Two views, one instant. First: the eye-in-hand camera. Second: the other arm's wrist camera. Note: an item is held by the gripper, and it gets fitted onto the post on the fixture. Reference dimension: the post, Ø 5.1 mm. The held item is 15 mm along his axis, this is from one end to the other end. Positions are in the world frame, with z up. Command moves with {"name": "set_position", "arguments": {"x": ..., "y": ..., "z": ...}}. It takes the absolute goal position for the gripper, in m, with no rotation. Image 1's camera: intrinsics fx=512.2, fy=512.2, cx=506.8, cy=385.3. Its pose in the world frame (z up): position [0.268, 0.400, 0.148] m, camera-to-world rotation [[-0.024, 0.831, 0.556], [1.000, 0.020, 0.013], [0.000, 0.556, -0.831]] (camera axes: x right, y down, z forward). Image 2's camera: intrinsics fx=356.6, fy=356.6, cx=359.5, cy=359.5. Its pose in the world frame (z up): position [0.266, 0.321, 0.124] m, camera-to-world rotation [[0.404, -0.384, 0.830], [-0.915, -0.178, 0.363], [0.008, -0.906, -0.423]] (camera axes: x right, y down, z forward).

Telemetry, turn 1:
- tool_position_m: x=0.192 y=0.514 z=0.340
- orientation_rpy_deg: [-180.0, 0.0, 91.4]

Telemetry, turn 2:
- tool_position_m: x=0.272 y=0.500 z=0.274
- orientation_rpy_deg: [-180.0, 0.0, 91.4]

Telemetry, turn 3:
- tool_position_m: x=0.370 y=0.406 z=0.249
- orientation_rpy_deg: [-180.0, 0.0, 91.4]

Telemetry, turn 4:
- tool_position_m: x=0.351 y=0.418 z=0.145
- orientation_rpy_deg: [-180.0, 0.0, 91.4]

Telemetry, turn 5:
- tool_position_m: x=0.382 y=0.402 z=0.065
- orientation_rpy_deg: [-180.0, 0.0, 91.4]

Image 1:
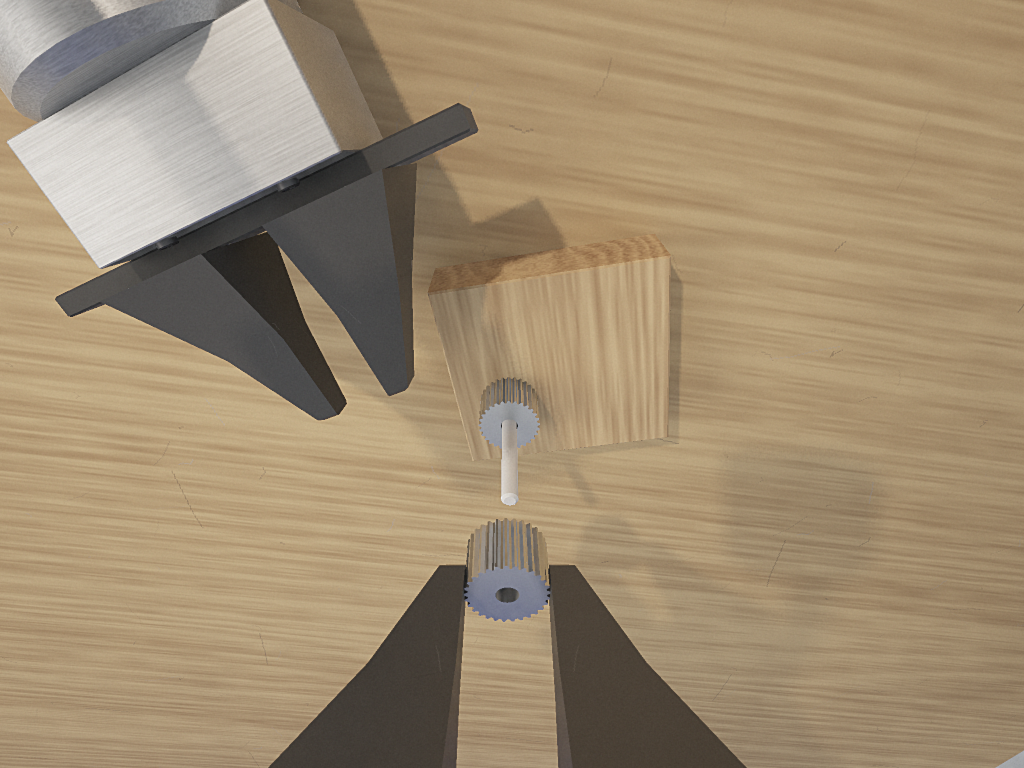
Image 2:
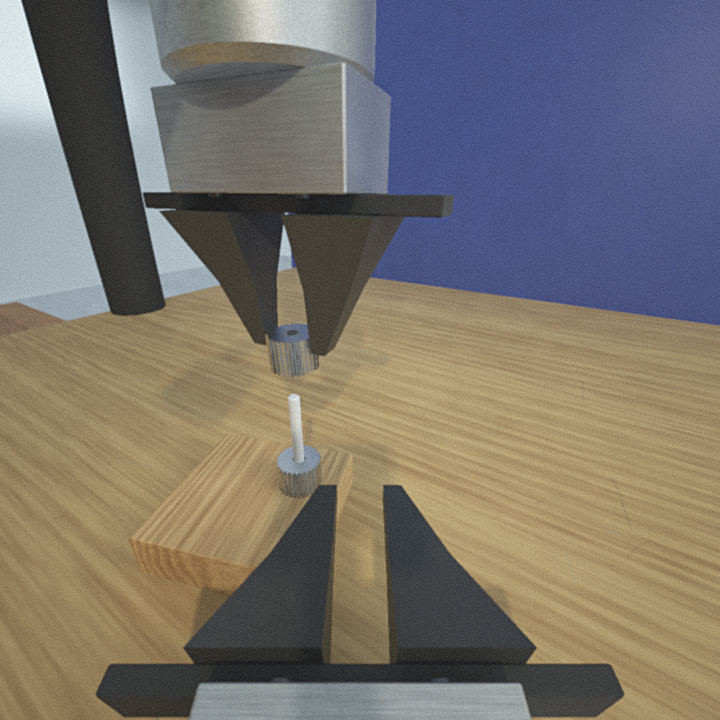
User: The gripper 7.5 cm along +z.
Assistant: {"name": "set_position", "arguments": {"x": 0.382, "y": 0.402, "z": 0.140}}

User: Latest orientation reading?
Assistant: [-180.0, 0.0, 91.4]

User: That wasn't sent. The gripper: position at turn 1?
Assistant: x=0.192 y=0.514 z=0.340
